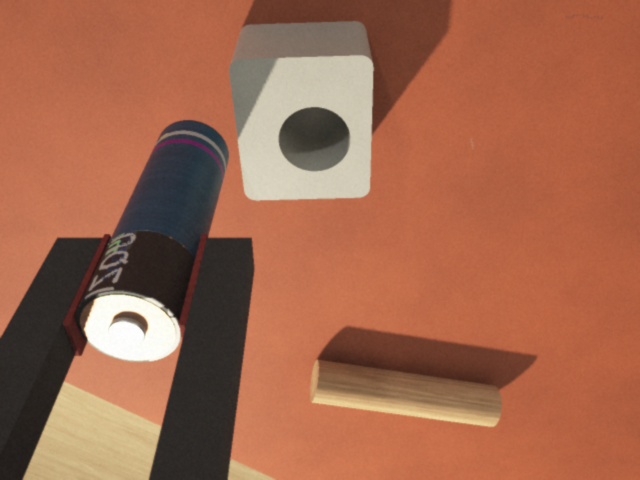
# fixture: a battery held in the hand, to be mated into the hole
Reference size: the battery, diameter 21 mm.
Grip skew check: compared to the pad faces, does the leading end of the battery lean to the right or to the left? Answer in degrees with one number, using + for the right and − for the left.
1.3
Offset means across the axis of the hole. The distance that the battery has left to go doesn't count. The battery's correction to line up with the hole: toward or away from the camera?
Toward
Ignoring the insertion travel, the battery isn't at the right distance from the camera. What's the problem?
It's too far from the camera.
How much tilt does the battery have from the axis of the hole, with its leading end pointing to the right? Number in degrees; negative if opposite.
1.1
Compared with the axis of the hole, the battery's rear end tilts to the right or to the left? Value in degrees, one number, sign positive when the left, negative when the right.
1.1
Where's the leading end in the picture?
(193, 151)
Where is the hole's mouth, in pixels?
(314, 140)
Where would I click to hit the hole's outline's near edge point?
(322, 107)
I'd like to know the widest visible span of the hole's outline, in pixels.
72
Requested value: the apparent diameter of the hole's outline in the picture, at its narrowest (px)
64
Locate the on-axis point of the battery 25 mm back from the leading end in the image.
(175, 200)
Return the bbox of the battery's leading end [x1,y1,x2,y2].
[157, 119, 229, 181]
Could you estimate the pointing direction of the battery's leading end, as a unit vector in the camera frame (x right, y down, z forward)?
[0.02, -0.63, 0.78]
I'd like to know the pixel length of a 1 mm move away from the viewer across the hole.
3.0
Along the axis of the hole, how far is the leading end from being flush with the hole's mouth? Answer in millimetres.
4.3 mm
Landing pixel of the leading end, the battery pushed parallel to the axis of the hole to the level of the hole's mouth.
(195, 144)
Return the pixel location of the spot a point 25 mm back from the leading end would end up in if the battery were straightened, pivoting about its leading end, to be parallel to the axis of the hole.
(177, 199)
